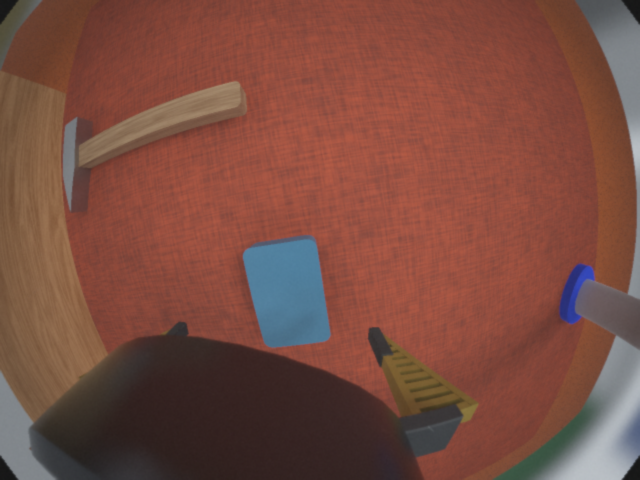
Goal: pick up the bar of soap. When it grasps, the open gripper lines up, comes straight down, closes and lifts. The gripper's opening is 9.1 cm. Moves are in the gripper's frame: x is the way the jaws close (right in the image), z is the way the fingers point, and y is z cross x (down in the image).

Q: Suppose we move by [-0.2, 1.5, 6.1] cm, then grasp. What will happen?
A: It's held firmly, and lifts cleanly.
